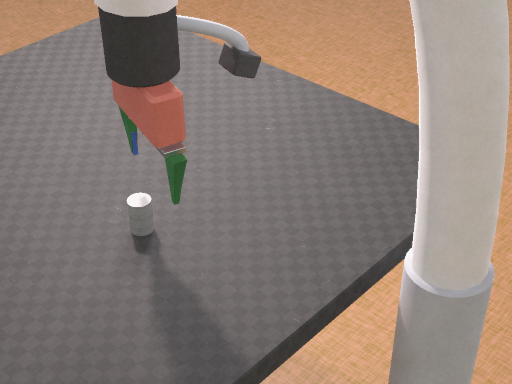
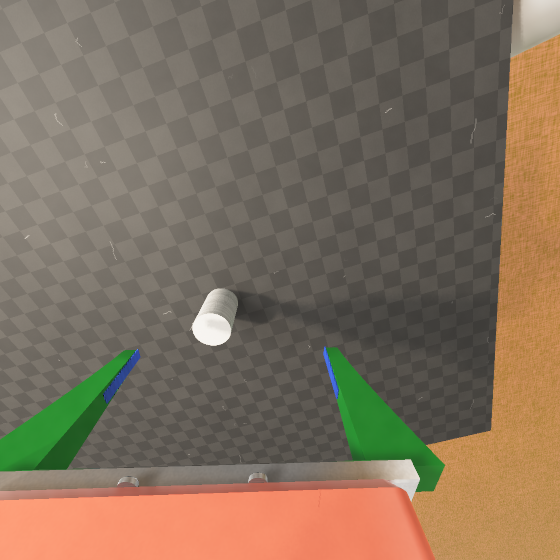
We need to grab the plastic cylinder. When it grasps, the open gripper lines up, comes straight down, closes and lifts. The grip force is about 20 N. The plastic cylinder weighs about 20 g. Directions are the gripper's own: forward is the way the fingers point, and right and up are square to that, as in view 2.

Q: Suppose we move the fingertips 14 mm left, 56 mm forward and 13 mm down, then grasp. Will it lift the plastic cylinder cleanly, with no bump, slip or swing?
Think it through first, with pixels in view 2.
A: Open fingertips: [160, 317] and [289, 316]
Their height above the table: 22 mm
Way in: clear.
The fingers overlap it by 18 mm from their tips.
Width at the pads: 26 mm
Once gripped, the pads press on it head-on.
Weight: about 20 g
Center of mass: [217, 314], 1 mm horizontally from the middle of where it's gripped
The pads can hold that.
Answer: Yes
